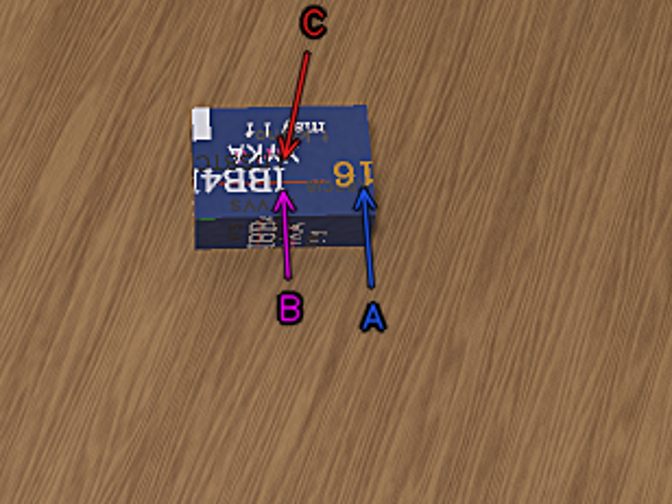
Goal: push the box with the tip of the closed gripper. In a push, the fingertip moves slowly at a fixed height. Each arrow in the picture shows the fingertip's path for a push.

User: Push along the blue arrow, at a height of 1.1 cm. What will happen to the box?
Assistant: It slides, and turns counterclockwise by about 40° (seen from above).
